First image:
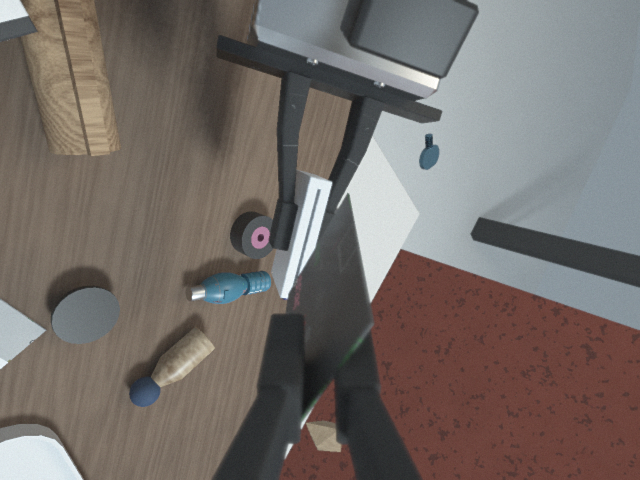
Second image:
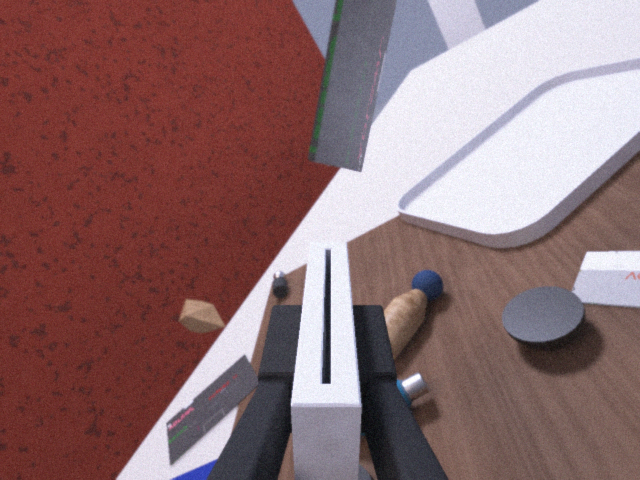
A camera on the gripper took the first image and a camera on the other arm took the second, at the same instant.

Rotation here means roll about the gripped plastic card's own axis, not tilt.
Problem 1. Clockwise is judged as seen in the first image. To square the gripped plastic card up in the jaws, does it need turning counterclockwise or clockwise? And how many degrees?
28 degrees counterclockwise
